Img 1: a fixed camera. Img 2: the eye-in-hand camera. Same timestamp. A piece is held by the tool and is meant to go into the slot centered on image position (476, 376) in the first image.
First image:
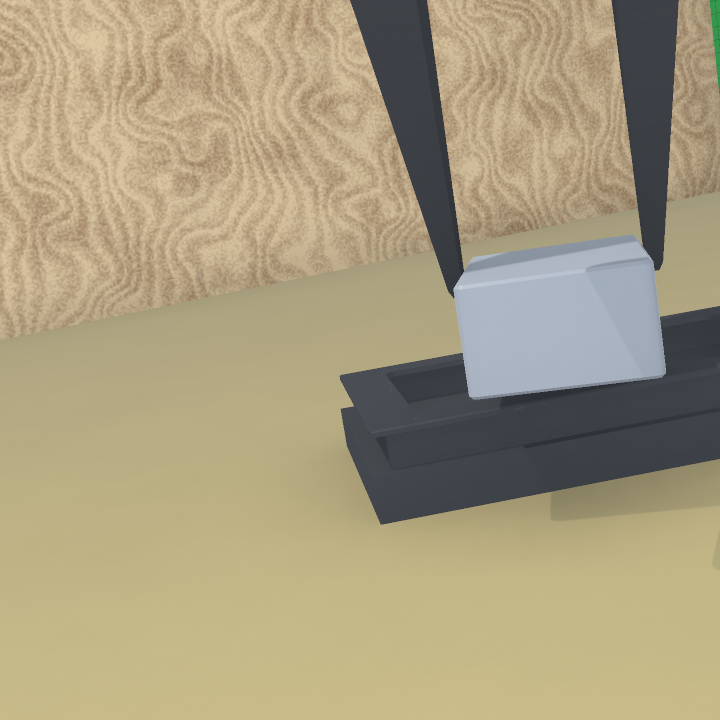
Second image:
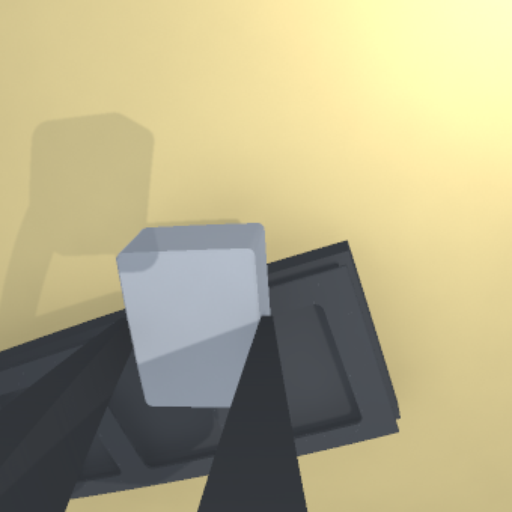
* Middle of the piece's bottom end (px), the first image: [565, 363]
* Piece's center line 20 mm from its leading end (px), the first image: [553, 273]
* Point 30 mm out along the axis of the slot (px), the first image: [460, 261]
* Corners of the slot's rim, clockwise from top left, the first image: [384, 373], [527, 346], [586, 381], [415, 412]
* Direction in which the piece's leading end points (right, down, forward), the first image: [0.16, 0.97, 0.17]
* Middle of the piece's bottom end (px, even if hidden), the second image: [209, 300]
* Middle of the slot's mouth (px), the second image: [289, 380]
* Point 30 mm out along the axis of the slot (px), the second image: [283, 433]
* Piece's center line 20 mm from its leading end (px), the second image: [195, 330]
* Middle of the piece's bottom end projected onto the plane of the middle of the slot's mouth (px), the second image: [214, 289]
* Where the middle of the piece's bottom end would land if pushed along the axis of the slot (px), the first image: [570, 400]

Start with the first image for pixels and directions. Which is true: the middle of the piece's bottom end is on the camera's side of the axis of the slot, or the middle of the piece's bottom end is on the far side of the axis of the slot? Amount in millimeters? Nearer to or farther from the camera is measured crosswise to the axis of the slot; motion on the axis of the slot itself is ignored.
Camera's side, 38.2 mm

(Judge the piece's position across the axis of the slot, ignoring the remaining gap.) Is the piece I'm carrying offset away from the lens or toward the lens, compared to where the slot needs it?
It's offset toward the lens.

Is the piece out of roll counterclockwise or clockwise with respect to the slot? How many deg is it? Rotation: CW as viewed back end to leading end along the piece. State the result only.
Clockwise, 16°

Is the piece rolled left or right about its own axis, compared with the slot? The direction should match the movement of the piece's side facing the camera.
Left

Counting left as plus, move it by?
21.0 mm

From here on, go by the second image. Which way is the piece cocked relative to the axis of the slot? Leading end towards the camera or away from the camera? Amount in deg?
0°

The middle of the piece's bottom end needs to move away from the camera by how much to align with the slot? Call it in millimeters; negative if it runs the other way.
28.2
